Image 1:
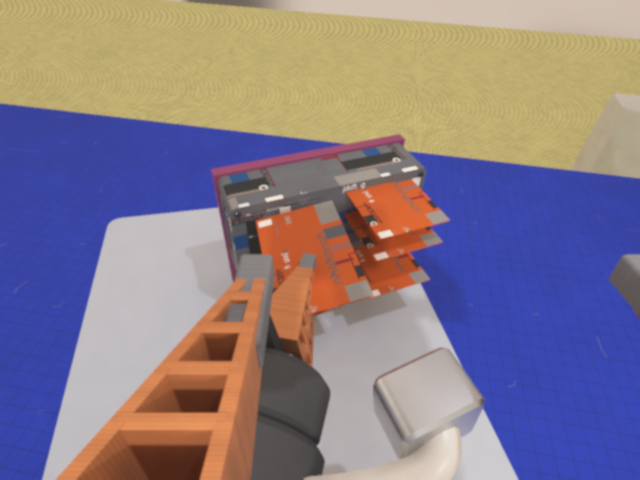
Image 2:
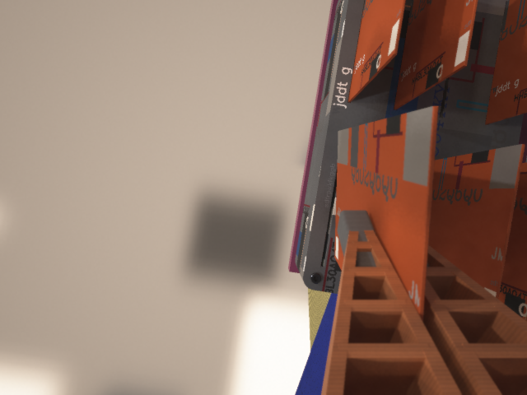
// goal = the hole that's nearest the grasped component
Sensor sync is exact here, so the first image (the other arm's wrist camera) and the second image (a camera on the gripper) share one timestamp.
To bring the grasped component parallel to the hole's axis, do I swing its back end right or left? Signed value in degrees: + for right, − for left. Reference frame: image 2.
2
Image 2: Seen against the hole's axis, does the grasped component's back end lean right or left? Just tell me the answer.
left
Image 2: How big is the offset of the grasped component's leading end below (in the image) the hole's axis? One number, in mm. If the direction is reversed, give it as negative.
-4.8
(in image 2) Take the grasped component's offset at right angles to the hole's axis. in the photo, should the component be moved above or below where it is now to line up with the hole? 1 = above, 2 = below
2
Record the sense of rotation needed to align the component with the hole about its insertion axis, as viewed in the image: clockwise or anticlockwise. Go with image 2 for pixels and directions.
clockwise
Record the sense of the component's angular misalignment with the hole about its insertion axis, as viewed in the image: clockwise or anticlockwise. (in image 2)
anticlockwise
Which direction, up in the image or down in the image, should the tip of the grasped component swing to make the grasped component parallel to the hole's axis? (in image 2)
down
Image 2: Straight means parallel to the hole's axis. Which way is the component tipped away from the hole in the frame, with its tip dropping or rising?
rising
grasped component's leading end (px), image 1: x=294, y=210
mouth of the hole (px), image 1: x=284, y=206
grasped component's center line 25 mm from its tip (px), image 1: x=301, y=234
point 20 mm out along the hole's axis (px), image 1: x=294, y=224
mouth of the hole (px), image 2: x=332, y=206
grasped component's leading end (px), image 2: x=337, y=195
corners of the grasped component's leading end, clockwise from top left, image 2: x=338, y=134, x=340, y=134, x=336, y=253, x=334, y=253
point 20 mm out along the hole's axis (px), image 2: x=343, y=208
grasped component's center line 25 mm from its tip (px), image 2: x=349, y=205
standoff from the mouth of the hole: 6.1 mm
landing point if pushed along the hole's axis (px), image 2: x=334, y=195
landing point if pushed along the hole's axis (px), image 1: x=291, y=205
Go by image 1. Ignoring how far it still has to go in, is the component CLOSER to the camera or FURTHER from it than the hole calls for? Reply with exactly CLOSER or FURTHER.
FURTHER
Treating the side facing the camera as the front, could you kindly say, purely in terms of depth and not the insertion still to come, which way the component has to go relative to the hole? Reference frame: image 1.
Toward the front
